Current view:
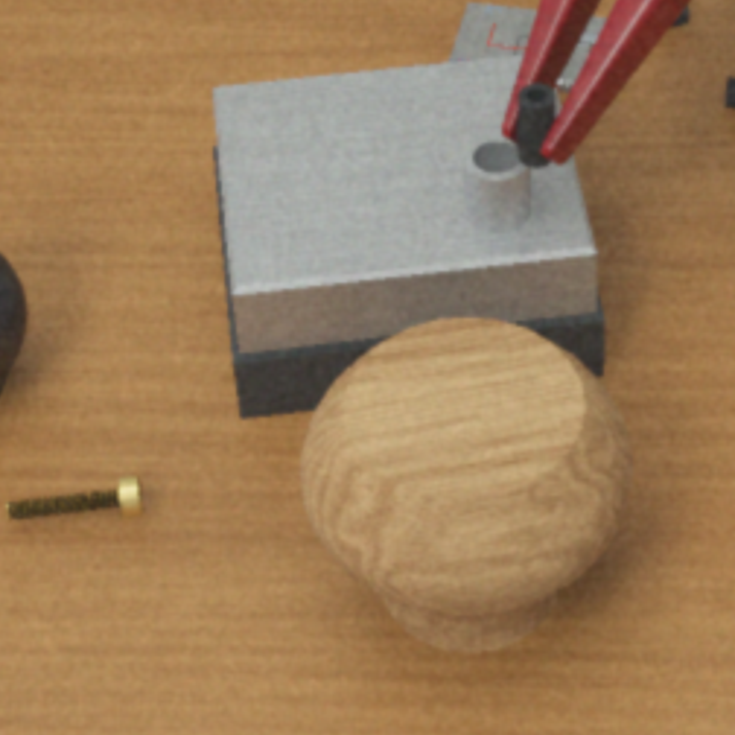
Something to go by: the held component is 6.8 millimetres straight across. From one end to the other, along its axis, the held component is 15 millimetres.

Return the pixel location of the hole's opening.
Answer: x=496, y=157
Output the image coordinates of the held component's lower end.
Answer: x=536, y=155
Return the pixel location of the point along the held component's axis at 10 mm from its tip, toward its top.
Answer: x=536, y=115
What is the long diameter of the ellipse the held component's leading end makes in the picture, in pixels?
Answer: 37
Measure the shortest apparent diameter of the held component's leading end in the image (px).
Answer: 25
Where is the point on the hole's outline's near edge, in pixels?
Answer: x=496, y=173
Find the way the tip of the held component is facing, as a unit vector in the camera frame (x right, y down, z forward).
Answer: [-0.01, 0.69, 0.73]
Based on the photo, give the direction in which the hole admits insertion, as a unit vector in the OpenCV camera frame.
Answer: [0.00, 0.70, 0.72]
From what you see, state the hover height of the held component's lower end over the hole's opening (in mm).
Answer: 1.1
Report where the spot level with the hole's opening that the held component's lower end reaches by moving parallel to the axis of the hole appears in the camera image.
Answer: x=536, y=160
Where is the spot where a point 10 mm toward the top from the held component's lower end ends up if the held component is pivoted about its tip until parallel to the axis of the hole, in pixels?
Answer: x=535, y=114
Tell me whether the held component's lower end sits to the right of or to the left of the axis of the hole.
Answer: right
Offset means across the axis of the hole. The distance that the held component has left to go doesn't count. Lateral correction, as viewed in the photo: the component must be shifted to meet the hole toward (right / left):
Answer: Left
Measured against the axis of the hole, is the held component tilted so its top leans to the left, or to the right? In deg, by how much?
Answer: 0.9° right
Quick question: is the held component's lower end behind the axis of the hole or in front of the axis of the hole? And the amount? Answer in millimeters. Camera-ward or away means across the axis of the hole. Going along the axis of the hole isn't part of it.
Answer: 1.0 mm in front
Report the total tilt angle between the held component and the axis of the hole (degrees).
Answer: 1.1
